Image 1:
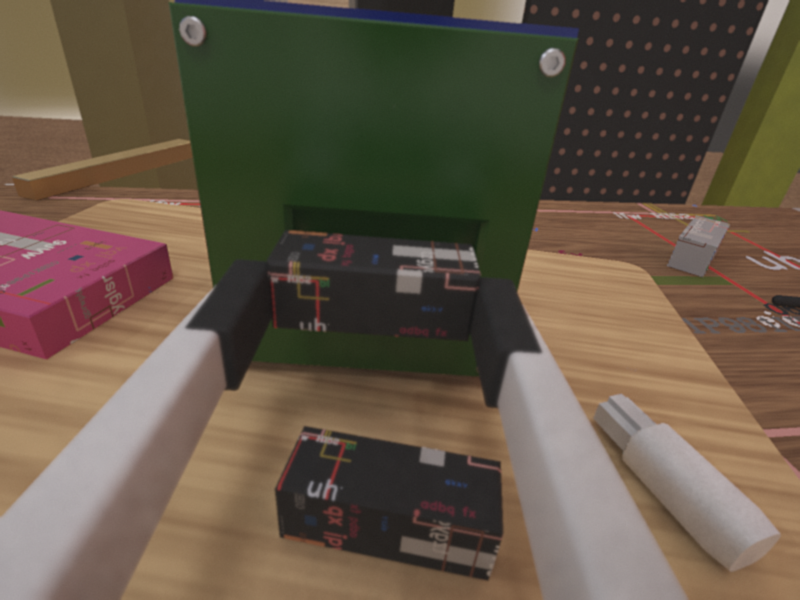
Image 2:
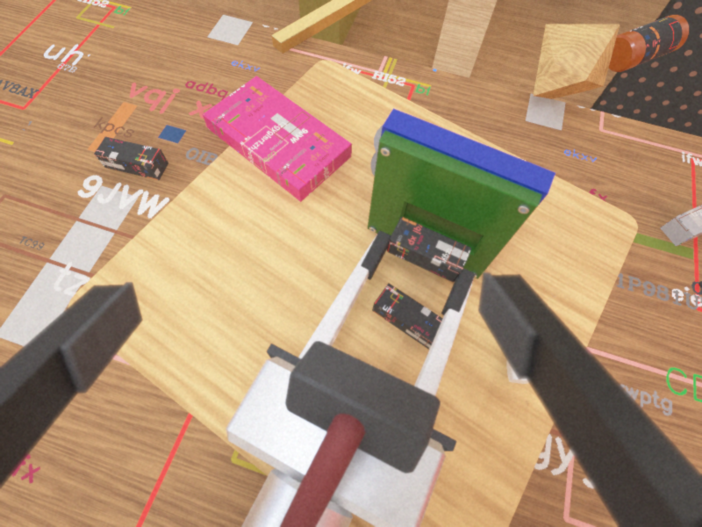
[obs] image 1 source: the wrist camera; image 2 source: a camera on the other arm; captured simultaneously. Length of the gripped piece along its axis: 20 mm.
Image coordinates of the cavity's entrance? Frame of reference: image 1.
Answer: (384, 256)
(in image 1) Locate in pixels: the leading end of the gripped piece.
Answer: (377, 267)
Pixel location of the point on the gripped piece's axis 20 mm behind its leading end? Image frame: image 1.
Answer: (372, 304)
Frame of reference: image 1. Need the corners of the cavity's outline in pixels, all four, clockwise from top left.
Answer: (290, 211), (482, 226), (469, 297), (294, 284)
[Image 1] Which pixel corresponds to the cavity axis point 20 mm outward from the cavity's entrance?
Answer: (381, 289)
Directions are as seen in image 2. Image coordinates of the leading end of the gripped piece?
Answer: (433, 238)
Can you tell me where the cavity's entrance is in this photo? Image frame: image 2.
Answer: (440, 229)
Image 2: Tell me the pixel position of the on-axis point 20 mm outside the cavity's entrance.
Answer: (429, 252)
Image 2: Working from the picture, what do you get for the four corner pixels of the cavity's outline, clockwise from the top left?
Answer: (406, 203), (483, 237), (472, 253), (401, 221)
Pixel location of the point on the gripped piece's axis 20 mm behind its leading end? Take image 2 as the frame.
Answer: (421, 261)
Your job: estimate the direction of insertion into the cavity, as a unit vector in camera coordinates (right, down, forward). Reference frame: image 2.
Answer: [0.45, -0.81, 0.38]
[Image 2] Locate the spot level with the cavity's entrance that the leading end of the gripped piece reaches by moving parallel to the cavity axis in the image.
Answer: (438, 227)
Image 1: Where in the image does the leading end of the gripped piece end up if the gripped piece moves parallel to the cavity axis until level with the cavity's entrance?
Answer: (378, 253)
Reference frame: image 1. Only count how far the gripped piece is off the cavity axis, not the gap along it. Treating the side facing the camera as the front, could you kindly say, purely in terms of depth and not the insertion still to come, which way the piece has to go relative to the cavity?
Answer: Toward the back
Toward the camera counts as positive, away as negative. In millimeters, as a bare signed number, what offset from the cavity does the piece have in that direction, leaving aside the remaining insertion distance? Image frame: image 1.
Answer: 0.7
